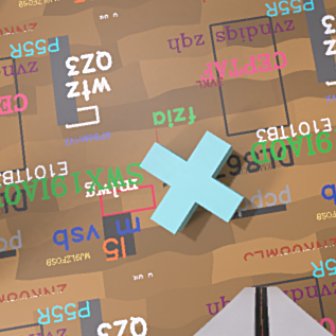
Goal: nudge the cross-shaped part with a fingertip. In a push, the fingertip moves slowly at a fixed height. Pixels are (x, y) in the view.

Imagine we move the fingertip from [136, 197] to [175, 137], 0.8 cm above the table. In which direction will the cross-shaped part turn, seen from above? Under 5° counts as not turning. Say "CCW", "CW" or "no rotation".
CW

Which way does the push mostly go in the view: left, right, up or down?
up
